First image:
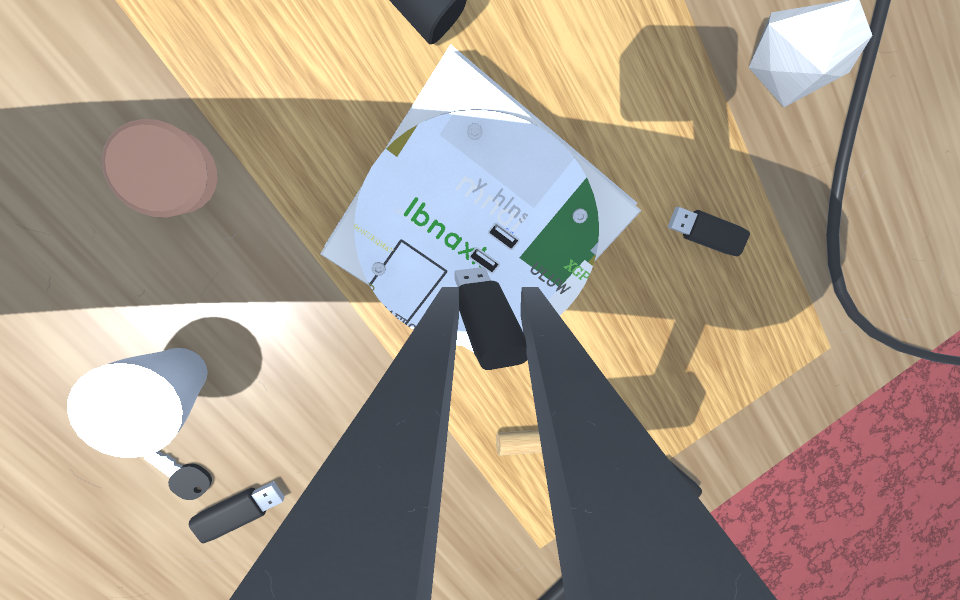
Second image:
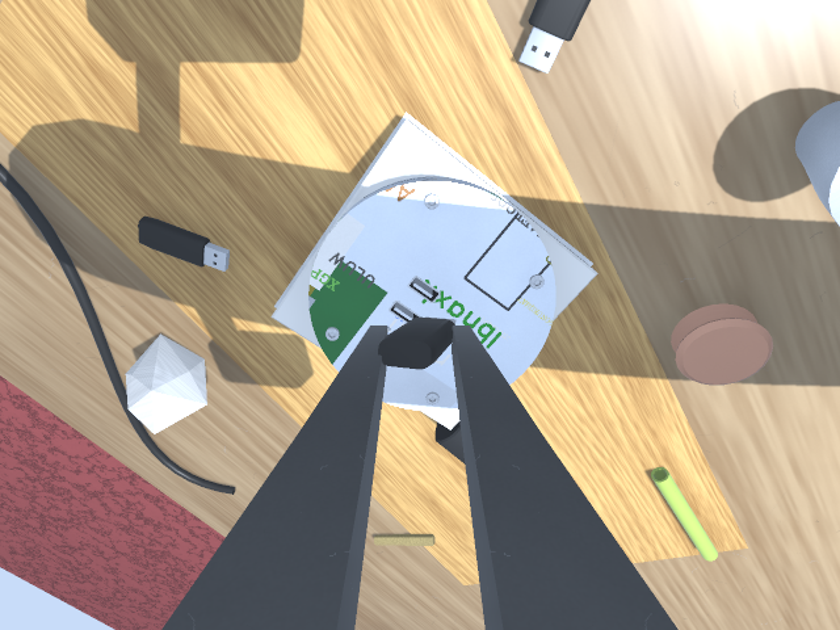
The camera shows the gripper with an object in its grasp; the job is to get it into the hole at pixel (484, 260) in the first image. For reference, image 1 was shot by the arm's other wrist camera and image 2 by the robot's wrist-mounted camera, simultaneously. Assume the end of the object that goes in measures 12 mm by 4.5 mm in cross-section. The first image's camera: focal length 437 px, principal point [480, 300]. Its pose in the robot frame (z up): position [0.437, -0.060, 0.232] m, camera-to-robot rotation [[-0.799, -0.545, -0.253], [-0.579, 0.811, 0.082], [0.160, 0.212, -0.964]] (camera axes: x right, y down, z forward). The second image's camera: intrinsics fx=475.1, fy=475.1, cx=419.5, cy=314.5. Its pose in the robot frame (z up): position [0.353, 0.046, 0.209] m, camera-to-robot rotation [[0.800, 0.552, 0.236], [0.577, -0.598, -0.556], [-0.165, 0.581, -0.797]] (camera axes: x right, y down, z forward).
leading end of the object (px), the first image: [469, 273]
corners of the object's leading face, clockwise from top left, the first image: [454, 270], [484, 266], [484, 275], [454, 279]
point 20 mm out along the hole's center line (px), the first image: [484, 277]
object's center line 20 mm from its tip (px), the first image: [482, 304]
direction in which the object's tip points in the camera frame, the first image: [-0.25, -0.60, 0.76]
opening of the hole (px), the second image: [424, 289]
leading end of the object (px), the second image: [440, 323]
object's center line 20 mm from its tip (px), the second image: [427, 334]
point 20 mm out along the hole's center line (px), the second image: [424, 307]
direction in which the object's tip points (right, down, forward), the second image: [0.26, -0.17, 0.95]
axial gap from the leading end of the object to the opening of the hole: 25.8 mm
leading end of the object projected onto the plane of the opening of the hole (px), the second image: [437, 299]
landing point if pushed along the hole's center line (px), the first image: [471, 251]
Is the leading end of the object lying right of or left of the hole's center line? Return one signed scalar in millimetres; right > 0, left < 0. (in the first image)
-6.0
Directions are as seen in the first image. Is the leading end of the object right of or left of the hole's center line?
left
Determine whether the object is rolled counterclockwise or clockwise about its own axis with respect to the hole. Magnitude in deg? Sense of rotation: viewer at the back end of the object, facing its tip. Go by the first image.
37° counterclockwise
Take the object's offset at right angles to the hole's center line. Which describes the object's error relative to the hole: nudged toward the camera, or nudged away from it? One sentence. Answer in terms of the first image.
It's nudged toward the camera.
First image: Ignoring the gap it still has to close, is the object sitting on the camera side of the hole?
Yes
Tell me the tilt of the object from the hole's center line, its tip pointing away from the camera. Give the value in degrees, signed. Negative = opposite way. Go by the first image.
-13
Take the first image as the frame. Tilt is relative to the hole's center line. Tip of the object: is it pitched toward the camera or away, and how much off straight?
Toward, 13°
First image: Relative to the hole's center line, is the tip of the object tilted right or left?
left
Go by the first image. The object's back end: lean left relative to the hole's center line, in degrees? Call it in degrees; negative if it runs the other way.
-15
